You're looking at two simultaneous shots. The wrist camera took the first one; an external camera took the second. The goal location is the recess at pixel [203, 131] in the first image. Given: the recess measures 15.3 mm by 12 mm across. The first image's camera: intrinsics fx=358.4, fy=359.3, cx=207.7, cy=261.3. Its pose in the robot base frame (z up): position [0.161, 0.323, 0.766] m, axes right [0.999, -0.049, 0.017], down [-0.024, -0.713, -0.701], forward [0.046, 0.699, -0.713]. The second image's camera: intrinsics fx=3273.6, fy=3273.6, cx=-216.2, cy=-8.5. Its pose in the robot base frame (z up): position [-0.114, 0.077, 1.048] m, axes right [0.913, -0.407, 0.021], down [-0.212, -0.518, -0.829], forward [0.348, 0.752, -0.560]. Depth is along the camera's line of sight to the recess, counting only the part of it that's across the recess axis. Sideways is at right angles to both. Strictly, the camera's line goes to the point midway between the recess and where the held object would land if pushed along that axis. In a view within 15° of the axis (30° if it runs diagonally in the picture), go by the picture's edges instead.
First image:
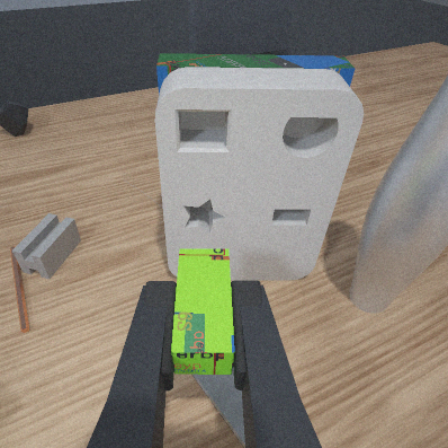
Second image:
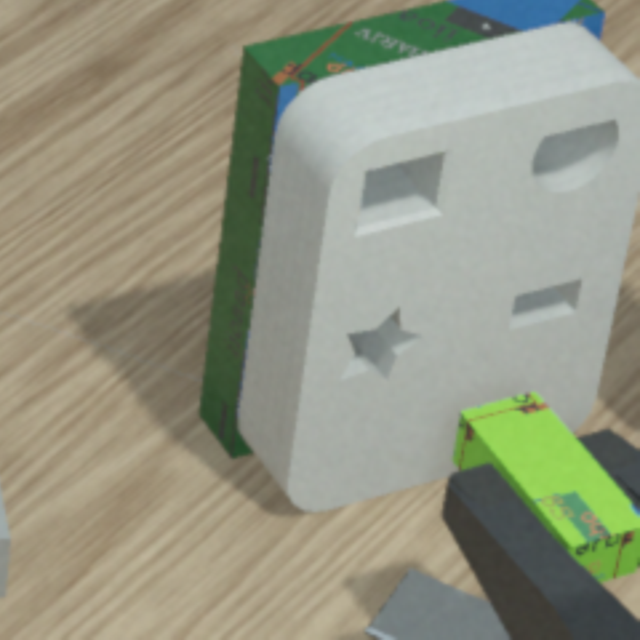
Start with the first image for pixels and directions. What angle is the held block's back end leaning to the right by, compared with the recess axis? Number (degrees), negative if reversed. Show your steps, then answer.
Tip at (204, 261)
30 mm back along its center line: (203, 351)
If it were straight, that would be at (204, 350)
The difference has a component of 1.7 px to the left
At about 4.18 px/mm, that's 1.7 / 4.18 = 0.4 mm
Its back end leans asin(0.4 / 30) = 1° that way, so its tip points to the right
Answer: -1

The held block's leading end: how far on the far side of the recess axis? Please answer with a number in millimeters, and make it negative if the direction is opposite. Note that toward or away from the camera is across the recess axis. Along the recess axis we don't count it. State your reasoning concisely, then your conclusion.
The first image: tip at (204, 261), recess at (203, 131)
The second image: tip at (492, 424), recess at (404, 192)
Let g be the gap along the axis, d the offset away from the first image's camera, and s the offset to the right in the first image
s ≈ -0.1 mm
In the first image it looks 36.2 mm out along the axis: 0.43 g + 0.9 d = 36.2
In the second image it looks 37.7 mm out along the axis: 0.76 g + 0.51 d + 0.4 s = 37.7
Solving: g = 33.4 mm, d = 24.3 mm
Answer: +24.3

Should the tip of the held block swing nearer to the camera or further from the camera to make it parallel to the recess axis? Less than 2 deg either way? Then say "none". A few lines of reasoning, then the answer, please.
If it were straight, the held block would be seen about 45° from end-on
It's seen about 46° from end-on
Its back end leans 46 - 45 = 1° further from the camera, so its tip points nearer to the camera
Answer: none
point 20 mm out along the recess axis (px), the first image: (203, 165)
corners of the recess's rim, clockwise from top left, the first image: (178, 112), (228, 113), (226, 149), (179, 149)
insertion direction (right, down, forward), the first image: [-0.01, -0.71, 0.70]
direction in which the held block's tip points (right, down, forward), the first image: [0.00, -0.72, 0.70]
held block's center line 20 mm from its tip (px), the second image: (558, 504)
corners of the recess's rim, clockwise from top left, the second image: (369, 174), (448, 154), (438, 211), (360, 230)
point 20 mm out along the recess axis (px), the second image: (467, 263)
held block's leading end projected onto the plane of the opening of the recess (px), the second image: (388, 303)
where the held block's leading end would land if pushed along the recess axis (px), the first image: (203, 195)
